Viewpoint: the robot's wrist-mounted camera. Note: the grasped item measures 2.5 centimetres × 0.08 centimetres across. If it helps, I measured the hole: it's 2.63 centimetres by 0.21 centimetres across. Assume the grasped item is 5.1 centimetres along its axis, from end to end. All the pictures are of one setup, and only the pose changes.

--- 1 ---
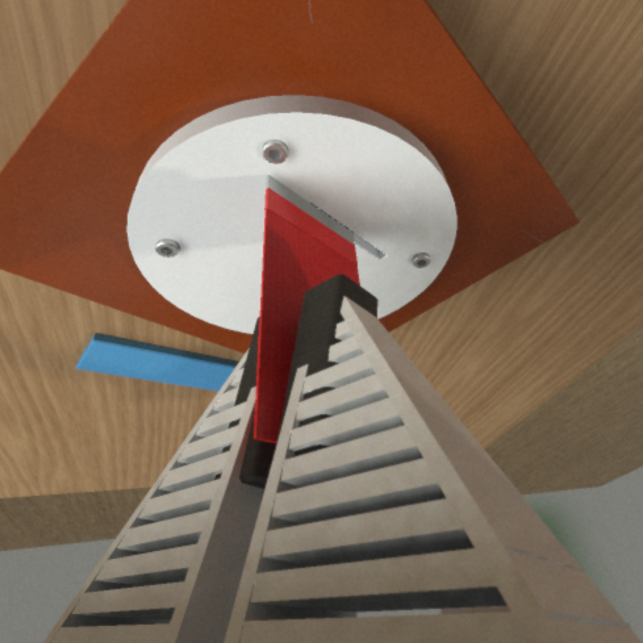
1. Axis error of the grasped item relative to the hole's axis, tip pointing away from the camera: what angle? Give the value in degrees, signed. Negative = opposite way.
0.0

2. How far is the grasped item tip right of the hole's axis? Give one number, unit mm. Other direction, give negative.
-7.3

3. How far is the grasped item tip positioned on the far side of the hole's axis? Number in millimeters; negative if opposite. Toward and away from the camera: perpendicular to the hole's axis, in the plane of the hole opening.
-9.8

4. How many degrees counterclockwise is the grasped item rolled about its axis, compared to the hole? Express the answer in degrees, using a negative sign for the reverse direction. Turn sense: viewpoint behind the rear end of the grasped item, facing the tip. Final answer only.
0.0

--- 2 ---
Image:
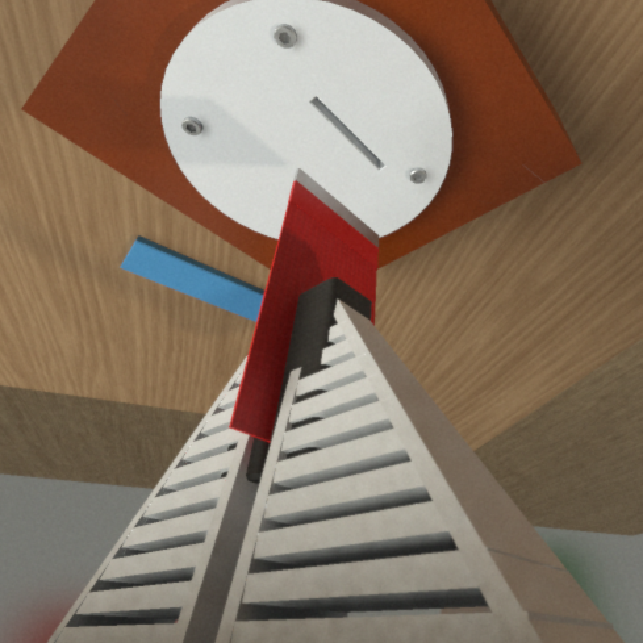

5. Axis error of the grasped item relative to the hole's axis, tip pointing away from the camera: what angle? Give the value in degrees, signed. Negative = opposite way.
0.0

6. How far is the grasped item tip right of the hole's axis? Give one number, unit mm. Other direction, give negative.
0.0

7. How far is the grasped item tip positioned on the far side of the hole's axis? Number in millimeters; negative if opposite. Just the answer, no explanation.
0.0

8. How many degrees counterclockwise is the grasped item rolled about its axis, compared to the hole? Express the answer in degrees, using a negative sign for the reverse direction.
0.0
